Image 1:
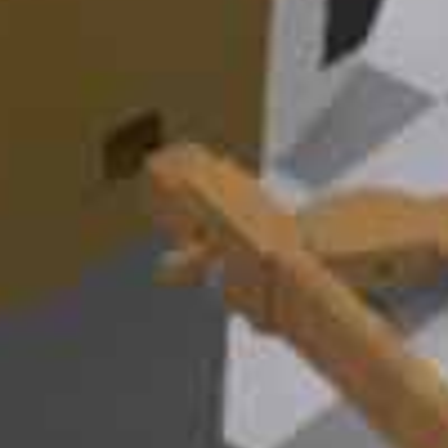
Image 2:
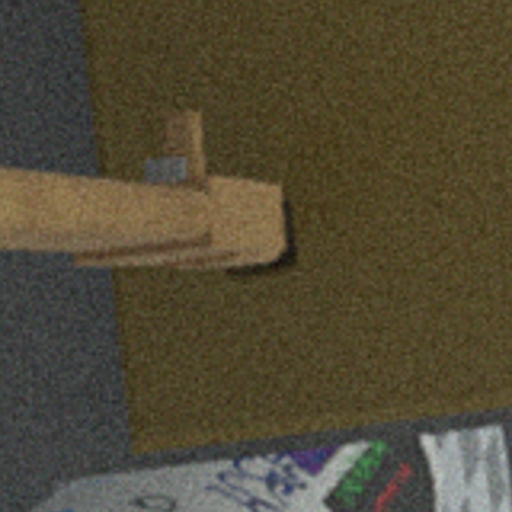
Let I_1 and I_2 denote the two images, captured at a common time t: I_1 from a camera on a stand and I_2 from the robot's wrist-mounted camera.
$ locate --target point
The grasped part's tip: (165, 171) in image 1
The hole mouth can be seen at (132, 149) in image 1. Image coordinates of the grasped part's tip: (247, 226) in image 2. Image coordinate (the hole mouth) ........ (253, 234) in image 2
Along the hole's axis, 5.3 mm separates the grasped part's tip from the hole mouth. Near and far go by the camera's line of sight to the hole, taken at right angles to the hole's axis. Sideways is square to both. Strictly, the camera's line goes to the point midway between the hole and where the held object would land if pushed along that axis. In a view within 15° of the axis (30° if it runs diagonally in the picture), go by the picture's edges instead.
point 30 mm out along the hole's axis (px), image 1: (390, 347)
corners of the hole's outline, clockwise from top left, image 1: (104, 135), (163, 106), (160, 163), (102, 192)
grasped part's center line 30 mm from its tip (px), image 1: (386, 382)
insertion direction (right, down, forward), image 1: [-0.50, -0.54, 0.68]
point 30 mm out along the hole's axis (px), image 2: (36, 306)
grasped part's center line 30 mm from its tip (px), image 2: (29, 213)
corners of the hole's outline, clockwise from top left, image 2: (208, 199), (288, 189), (298, 270), (218, 280)
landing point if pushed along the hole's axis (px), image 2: (274, 217)
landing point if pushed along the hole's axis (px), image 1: (122, 138)
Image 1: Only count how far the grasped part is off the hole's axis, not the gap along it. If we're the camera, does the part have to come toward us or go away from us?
away from us
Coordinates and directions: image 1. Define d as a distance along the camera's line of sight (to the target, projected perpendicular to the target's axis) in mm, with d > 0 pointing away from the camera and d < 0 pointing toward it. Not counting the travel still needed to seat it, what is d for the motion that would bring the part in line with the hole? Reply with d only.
2.0
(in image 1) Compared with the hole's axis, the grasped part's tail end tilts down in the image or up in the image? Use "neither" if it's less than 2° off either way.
down
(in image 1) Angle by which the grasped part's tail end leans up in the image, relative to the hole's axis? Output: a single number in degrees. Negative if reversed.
-5
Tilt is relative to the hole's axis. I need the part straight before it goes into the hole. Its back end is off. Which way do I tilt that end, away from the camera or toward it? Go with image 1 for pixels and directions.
Away from the camera.
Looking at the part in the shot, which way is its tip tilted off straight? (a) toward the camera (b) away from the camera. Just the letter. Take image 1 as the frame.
b
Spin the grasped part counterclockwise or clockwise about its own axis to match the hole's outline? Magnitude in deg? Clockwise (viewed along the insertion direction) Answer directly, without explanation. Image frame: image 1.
0°
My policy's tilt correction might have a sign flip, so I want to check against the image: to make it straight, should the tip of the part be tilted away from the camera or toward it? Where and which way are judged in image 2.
The tip should be tilted toward the camera.
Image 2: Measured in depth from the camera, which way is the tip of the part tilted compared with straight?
Away from the camera
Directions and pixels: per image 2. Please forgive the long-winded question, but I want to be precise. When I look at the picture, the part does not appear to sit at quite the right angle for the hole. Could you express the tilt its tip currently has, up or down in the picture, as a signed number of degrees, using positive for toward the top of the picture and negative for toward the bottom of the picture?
-7°
